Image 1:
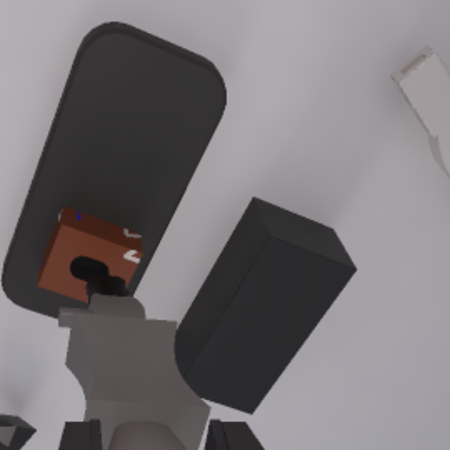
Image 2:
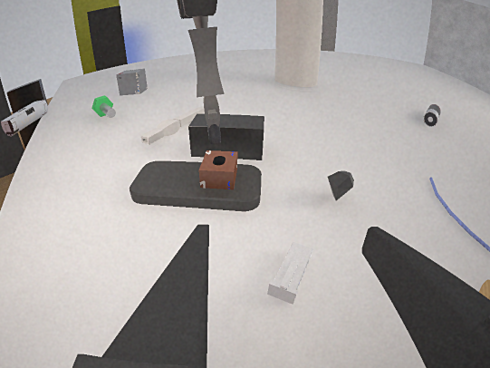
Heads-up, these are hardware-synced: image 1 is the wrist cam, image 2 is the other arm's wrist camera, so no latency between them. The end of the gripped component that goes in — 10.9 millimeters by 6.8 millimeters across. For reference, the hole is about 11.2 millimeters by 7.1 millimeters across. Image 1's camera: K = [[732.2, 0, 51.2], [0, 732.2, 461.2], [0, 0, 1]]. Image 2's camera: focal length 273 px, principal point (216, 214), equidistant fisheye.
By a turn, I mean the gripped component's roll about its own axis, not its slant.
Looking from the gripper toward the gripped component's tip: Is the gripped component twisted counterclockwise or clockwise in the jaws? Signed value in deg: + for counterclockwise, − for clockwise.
-6.8

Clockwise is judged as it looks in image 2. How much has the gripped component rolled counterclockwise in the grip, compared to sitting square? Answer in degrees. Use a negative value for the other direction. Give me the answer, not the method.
-6.8
